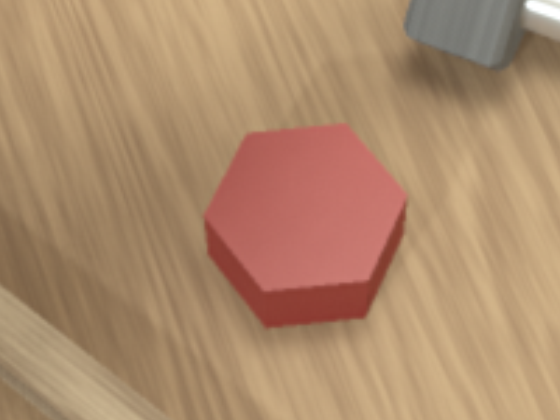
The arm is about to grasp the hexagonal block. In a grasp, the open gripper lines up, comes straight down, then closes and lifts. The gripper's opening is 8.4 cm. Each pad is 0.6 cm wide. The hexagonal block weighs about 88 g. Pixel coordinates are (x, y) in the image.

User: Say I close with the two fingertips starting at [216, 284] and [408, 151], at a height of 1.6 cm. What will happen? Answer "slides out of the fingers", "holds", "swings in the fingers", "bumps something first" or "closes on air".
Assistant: holds
